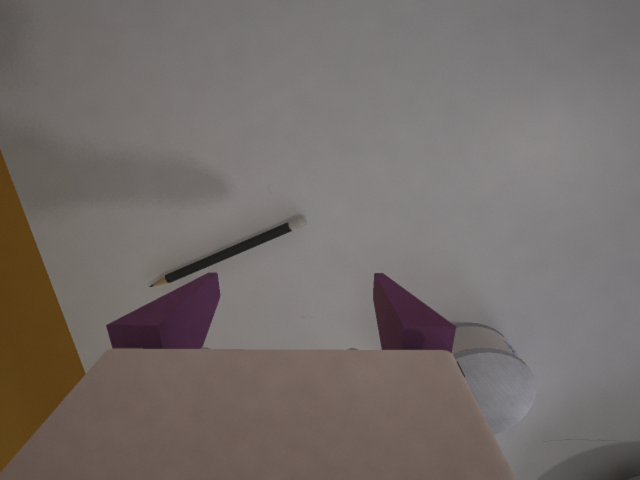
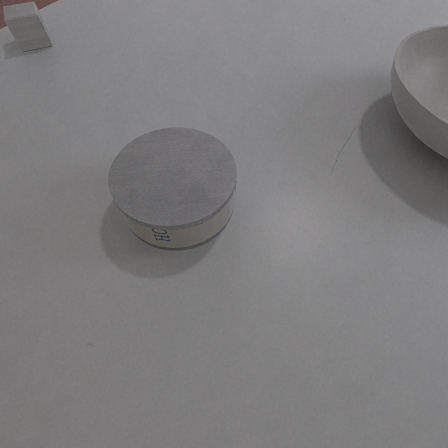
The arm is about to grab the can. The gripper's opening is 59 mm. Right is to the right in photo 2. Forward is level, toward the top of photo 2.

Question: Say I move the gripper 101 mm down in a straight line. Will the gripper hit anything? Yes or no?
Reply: No
